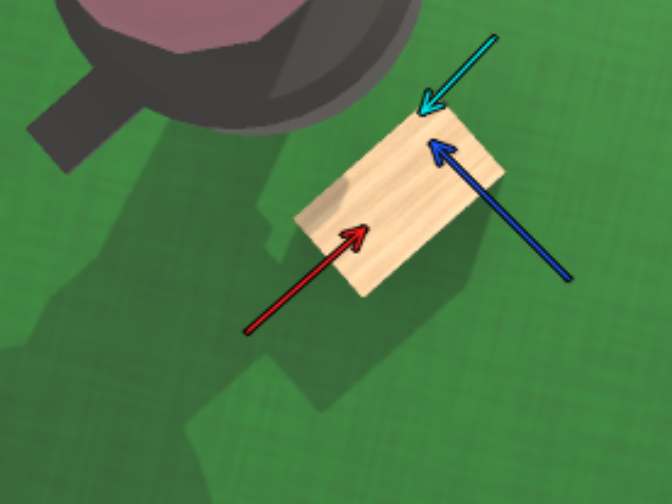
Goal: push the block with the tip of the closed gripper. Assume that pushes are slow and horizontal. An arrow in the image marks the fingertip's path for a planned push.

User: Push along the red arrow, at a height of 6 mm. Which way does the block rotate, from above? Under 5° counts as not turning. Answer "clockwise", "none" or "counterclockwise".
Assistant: none
